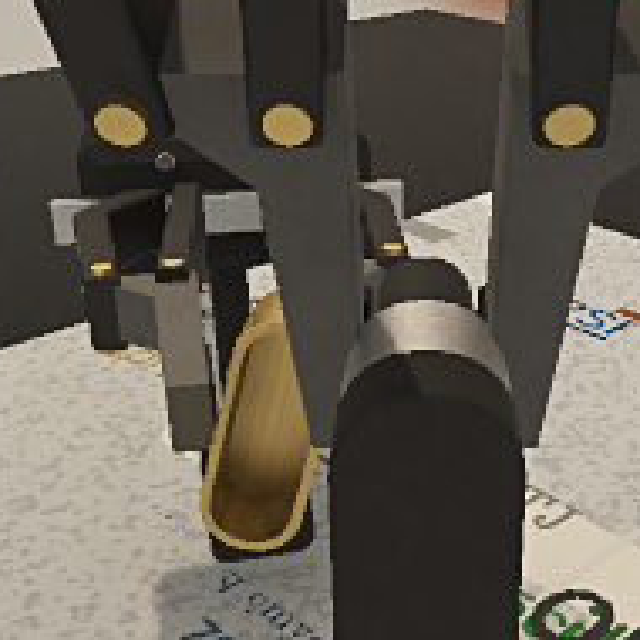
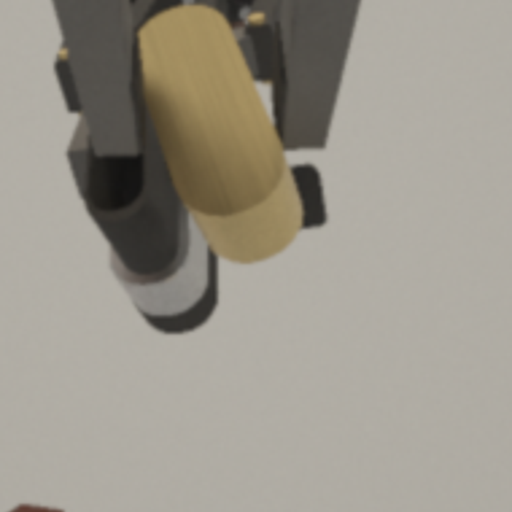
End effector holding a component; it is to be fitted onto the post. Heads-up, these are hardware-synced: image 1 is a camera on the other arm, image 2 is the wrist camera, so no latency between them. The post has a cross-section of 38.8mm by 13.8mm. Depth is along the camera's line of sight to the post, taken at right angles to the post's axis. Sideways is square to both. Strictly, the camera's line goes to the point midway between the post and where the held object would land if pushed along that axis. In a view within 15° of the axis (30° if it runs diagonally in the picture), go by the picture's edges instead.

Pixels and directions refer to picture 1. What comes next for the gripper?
Swing the component's rear end 4° towards the camera, pivoting on its leading end. Twist it 15° clockwise, as seen from its rear end. Move the component 2.32 cm right and 2.13 cm towards the camera. Then slide it straight on.
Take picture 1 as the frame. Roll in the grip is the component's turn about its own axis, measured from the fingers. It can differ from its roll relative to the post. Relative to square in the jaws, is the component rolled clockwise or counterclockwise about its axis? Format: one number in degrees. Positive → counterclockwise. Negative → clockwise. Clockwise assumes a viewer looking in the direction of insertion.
16
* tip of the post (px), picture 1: [424, 380]
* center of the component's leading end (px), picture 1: [267, 441]
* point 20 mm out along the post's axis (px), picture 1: [423, 329]
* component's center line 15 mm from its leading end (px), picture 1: [278, 407]
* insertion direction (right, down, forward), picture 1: [0.00, 0.44, -0.90]
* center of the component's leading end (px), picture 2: [228, 158]
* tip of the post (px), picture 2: [117, 141]
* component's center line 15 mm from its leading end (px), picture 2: [209, 116]
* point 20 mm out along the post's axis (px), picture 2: [86, 84]
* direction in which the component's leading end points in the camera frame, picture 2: [0.25, 0.52, 0.82]
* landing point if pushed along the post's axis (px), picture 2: [242, 194]
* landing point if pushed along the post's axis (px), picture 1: [256, 481]
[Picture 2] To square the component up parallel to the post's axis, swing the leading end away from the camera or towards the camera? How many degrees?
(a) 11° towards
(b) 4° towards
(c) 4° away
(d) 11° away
b
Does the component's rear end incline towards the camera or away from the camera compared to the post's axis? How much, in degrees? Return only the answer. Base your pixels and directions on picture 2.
towards, 4°
